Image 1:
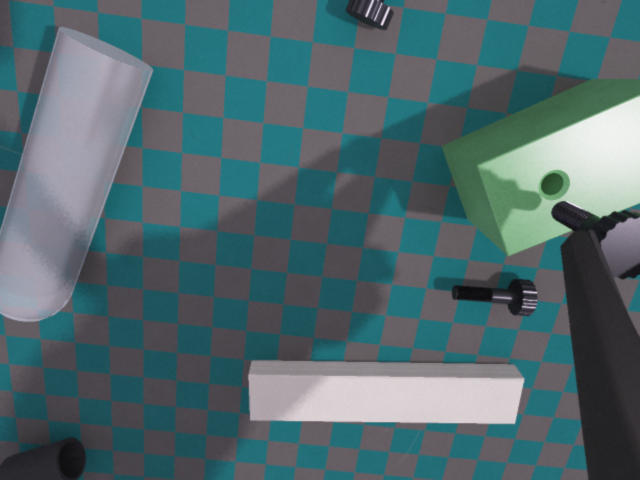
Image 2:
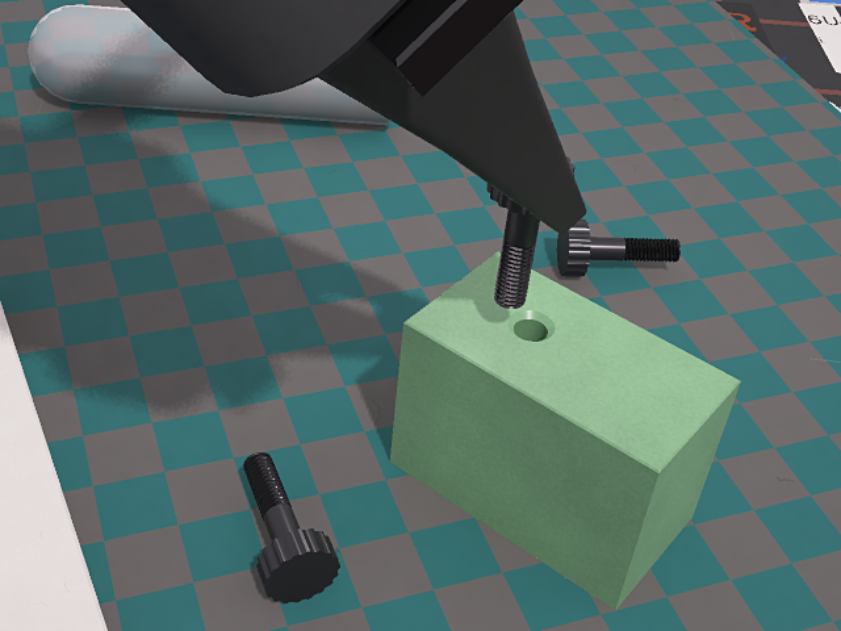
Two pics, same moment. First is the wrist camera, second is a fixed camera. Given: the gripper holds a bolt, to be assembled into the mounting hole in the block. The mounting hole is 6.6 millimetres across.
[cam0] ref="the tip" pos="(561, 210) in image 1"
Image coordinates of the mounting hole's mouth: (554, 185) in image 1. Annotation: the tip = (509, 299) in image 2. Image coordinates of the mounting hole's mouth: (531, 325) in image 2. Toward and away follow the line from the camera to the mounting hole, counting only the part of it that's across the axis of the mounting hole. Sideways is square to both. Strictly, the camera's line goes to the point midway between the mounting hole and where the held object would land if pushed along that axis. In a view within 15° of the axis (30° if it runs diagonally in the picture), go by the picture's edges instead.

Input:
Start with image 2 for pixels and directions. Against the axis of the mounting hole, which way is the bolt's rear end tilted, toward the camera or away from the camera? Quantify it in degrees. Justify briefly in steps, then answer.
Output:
If it were straight, the bolt would be seen about 51° from end-on
It's seen about 51° from end-on
Its rear end leans 51 - 51 = 0°
Answer: 0 degrees

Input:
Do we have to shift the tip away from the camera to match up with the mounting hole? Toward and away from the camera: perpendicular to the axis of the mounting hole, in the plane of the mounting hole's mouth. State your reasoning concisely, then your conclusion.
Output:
Image 2: tip at (509, 299), mounting hole at (531, 325)
Image 1: tip at (561, 210), mounting hole at (554, 185)
Let g be the gap along the axis, d the offset away from image 2's camera, and s the offset to the right in image 2
s ≈ -4.9 mm
In image 2 it looks 4.0 mm out along the axis: 0.76 g + 0.64 d + 0.01 s = 4.0
In image 1 it looks 5.0 mm out along the axis: 0.51 g - 0.84 d + 0.22 s = 5.0
Solving: g = 7.6 mm, d = -2.6 mm
Answer: yes

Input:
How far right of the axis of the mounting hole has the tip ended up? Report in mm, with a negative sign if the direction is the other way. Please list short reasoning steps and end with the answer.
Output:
Tip at (509, 299), mounting hole at (531, 325)
Gap along the axis ≈ 7.5 mm
Pushed straight in, it lands at (504, 330)
Its miss has a component of 25.9 px left
Scale that way ≈ 5.31 px/mm
Offset = 25.9 / 5.31 = 4.9 mm
Answer: -4.9
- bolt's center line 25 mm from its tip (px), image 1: (618, 241)
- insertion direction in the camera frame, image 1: [-0.01, -0.34, 0.94]
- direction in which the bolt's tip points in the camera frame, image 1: [-0.01, -0.34, 0.94]
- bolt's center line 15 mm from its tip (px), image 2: (520, 234)
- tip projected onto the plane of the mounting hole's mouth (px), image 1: (548, 203)

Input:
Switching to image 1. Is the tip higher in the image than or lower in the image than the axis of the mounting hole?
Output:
lower
